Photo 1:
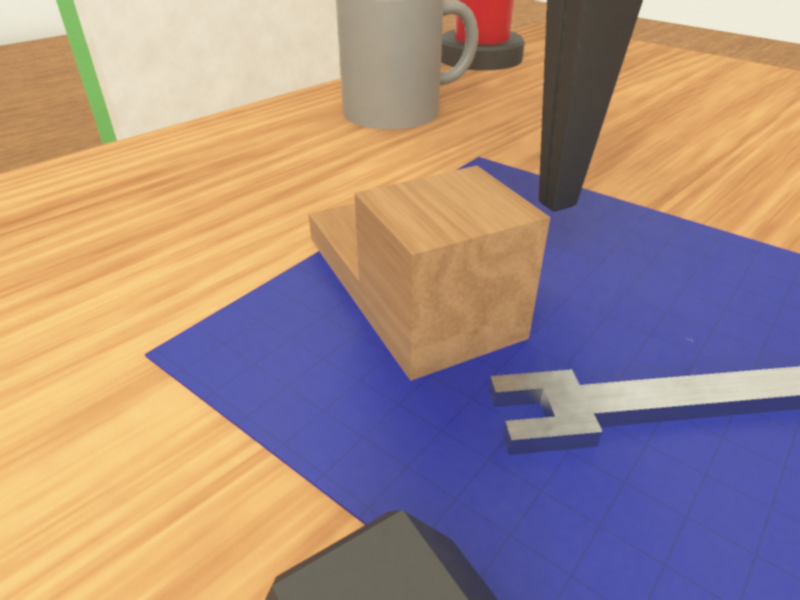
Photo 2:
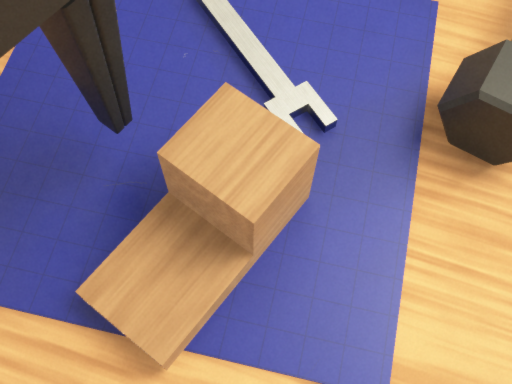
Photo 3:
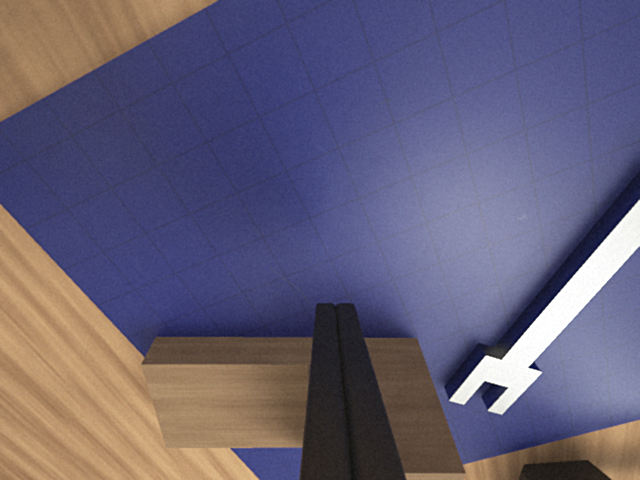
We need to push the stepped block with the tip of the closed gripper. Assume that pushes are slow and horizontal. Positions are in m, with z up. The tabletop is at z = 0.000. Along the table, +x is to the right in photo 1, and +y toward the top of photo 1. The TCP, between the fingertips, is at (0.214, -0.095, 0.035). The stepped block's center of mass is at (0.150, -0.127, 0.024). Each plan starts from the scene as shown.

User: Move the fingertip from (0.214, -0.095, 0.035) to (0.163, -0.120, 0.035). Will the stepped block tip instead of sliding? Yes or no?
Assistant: No

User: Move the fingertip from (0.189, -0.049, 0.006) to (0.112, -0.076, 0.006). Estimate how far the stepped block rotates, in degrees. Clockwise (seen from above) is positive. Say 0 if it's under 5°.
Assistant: -33

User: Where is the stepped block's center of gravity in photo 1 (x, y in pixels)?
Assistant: (426, 261)

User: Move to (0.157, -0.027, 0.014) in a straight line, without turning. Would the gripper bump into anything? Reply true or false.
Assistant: false

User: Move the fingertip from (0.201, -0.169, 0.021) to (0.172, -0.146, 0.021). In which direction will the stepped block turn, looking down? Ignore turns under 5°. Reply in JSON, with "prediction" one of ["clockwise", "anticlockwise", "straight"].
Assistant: {"prediction": "straight"}

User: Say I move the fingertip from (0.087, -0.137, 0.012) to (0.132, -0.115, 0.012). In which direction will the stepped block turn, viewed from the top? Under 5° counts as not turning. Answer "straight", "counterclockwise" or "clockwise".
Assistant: clockwise
